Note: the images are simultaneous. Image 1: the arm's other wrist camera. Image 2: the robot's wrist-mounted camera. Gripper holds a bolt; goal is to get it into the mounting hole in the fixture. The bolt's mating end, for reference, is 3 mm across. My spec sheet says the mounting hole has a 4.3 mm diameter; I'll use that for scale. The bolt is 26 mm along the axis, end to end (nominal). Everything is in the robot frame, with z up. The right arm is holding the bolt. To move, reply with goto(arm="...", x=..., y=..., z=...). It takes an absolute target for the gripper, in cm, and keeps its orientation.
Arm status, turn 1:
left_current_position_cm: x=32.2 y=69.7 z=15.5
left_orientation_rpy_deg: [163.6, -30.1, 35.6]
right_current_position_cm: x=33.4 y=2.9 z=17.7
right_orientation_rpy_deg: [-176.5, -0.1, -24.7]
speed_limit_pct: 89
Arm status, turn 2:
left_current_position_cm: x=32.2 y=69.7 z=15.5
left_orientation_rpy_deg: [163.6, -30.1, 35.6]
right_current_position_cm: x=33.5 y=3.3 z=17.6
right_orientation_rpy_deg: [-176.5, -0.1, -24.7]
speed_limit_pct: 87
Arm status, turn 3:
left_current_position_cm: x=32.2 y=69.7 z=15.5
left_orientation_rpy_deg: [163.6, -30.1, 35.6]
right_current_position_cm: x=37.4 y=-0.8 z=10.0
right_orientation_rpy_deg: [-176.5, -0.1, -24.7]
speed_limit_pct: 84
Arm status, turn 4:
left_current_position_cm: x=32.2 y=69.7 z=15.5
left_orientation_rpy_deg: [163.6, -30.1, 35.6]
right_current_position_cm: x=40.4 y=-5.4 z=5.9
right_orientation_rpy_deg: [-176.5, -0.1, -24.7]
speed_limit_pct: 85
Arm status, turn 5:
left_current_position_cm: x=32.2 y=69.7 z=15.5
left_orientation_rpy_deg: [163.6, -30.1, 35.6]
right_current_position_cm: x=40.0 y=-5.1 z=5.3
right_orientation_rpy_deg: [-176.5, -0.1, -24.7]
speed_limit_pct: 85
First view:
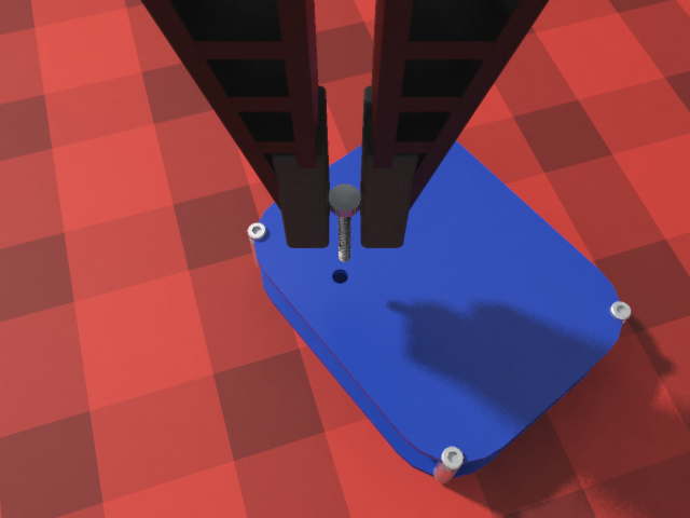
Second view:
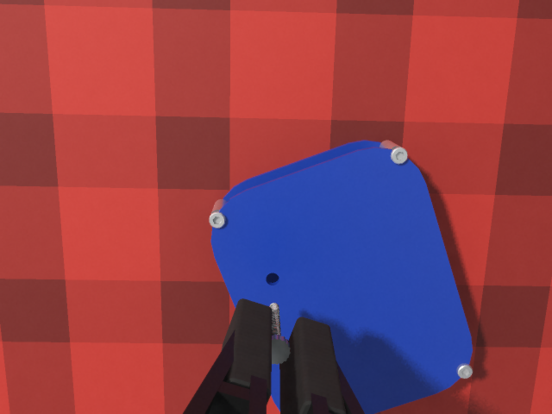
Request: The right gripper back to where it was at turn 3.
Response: goto(arm="right", x=37.4, y=-0.8, z=10.0)
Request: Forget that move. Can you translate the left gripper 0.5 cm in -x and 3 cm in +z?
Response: goto(arm="left", x=31.7, y=69.7, z=18.5)
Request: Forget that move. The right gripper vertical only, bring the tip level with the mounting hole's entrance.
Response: goto(arm="right", x=40.0, y=-5.1, z=3.8)
